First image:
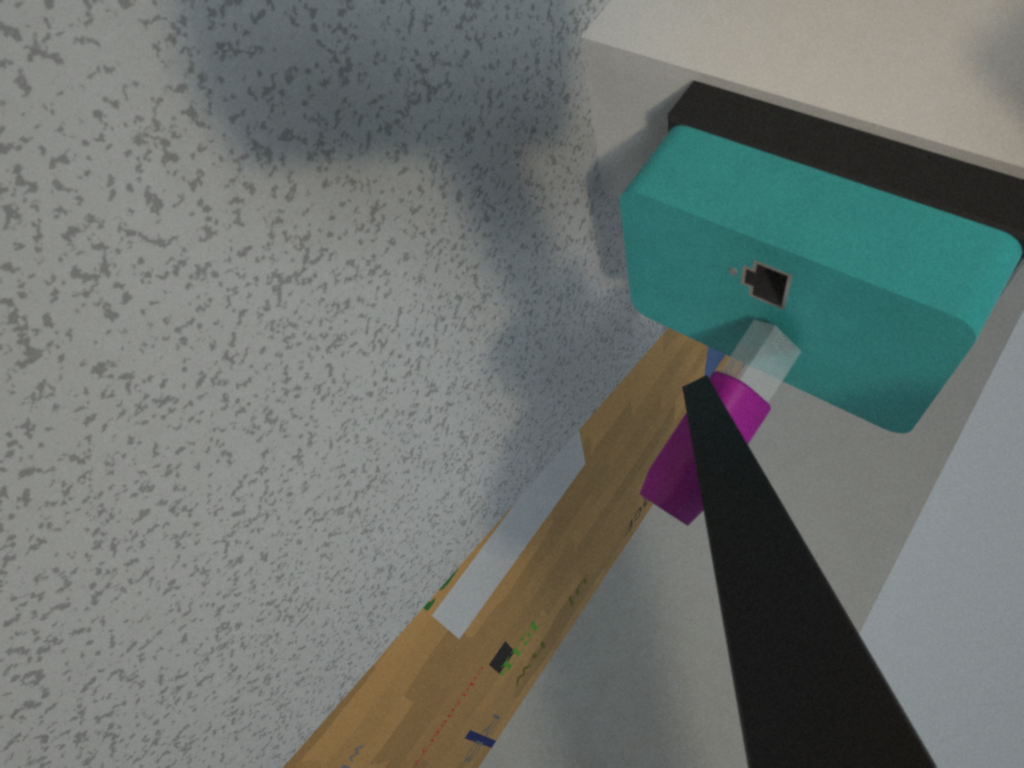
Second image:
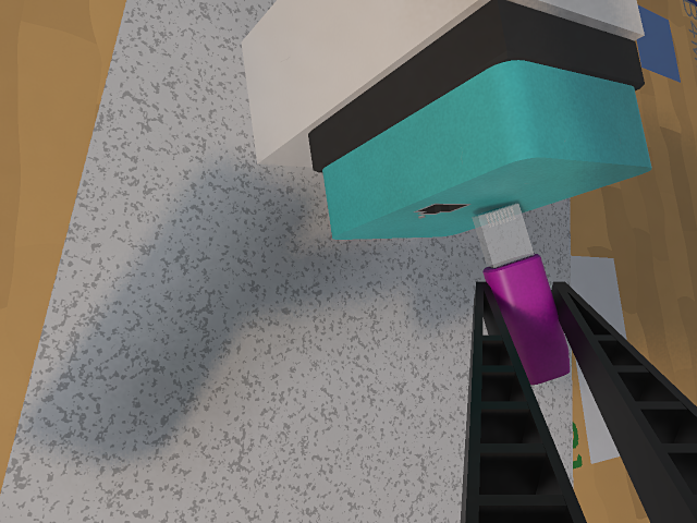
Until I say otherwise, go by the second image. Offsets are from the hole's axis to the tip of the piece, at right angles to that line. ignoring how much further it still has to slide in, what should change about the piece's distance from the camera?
make it closer

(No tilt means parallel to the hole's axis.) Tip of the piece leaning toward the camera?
Yes

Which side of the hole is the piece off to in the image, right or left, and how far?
Right, 13.5 mm

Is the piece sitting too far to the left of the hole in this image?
No

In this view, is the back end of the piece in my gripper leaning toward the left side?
No

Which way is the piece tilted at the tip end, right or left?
Left

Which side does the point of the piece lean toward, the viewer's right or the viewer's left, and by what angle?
The viewer's left, 7°
